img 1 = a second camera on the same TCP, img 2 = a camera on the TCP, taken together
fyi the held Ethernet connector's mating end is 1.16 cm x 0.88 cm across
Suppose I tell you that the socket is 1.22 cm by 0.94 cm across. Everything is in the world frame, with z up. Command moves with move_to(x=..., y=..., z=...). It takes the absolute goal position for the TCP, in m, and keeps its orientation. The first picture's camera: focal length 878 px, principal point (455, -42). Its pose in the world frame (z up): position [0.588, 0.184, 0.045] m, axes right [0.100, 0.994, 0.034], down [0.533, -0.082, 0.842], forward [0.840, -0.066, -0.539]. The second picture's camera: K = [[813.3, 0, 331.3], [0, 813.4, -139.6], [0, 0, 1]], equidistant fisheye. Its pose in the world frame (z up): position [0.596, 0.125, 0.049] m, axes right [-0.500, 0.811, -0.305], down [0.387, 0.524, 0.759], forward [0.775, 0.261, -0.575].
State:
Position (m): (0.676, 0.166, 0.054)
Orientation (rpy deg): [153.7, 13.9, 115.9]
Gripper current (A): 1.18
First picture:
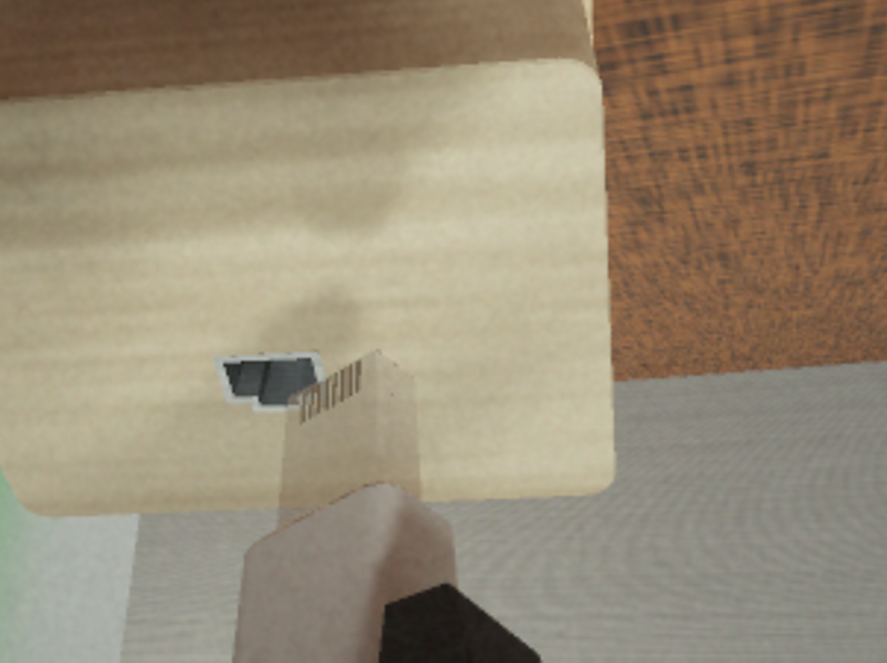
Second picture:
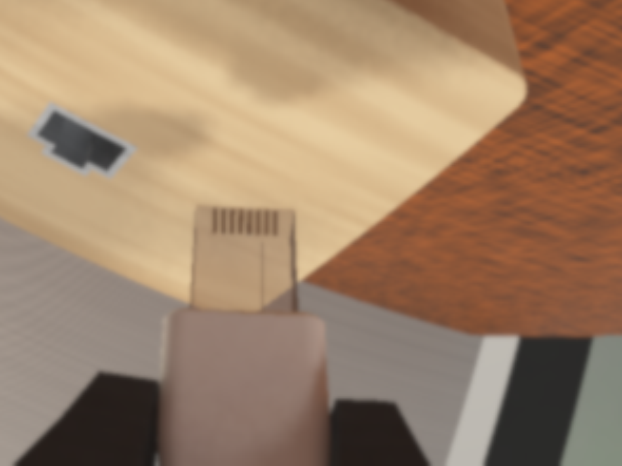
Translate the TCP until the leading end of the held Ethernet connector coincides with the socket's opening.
move_to(x=0.705, y=0.149, z=0.049)

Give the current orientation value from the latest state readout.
[153.7, 13.9, 115.9]
